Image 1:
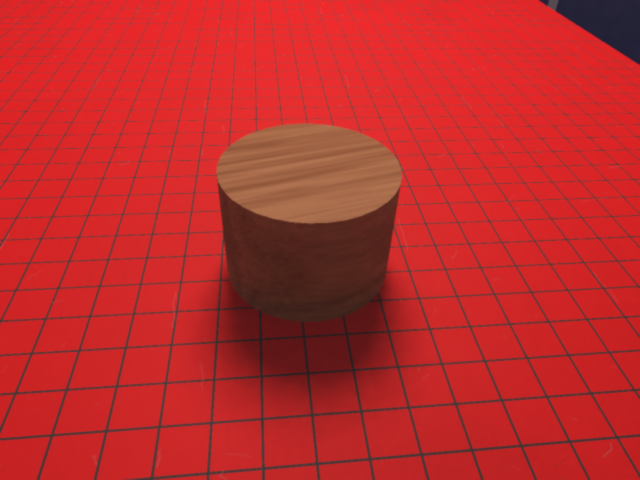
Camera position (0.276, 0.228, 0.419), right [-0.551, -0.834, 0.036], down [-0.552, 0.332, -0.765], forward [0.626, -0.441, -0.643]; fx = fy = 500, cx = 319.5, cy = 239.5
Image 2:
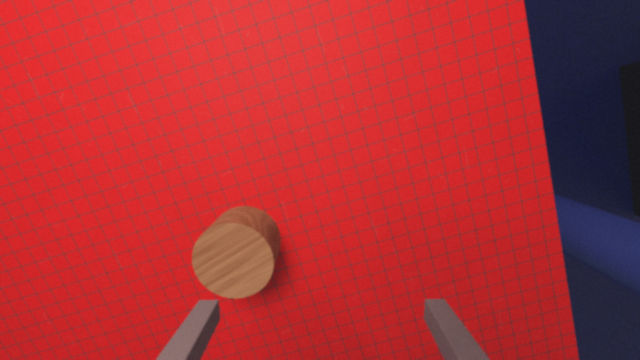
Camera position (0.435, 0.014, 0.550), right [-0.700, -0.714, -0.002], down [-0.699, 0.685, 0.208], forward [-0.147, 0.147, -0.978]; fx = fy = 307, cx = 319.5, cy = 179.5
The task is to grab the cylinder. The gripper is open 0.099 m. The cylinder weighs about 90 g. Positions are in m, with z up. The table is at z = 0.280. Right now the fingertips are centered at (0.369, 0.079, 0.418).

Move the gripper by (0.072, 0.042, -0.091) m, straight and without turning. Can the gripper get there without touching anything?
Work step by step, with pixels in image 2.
Path of the gripper's tip: (321, 309) to (215, 209)
Height above the table: 0.138 m to 0.047 m
Nothing is in the way.
Answer: Yes.
